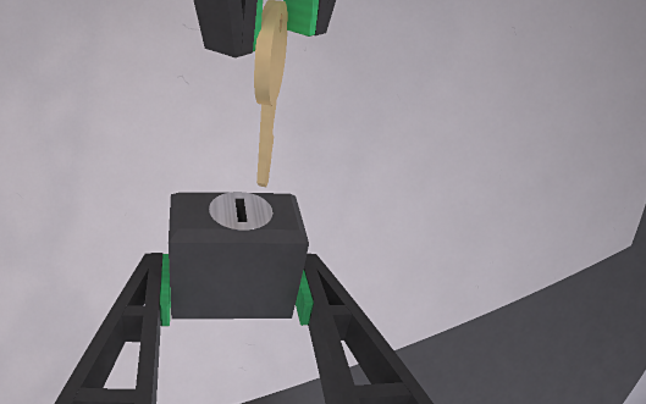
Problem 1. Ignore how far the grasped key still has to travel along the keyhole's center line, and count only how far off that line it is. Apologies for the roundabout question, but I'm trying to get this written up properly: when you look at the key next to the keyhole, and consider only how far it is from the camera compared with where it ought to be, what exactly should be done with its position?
Move it closer to the camera

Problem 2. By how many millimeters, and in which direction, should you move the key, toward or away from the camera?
4.9 mm toward the camera

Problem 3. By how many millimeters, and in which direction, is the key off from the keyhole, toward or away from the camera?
4.9 mm away from the camera

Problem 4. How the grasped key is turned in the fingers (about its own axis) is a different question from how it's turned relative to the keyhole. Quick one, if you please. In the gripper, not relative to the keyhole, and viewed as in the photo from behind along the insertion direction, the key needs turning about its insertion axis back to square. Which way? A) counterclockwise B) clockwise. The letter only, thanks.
B

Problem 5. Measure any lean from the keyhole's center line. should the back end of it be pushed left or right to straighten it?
right

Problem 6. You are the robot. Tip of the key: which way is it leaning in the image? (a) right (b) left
a

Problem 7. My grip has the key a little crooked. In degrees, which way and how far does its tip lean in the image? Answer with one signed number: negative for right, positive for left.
-2°

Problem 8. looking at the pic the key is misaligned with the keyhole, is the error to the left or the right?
to the right

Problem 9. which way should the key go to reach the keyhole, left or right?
left

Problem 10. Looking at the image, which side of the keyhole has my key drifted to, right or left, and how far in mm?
Right, 4.7 mm

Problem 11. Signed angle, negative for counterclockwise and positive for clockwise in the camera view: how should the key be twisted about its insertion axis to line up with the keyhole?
-18°

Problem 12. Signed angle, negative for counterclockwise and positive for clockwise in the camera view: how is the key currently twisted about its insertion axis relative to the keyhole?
18°

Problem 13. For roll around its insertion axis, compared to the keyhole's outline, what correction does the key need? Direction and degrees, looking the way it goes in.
Counterclockwise 18°
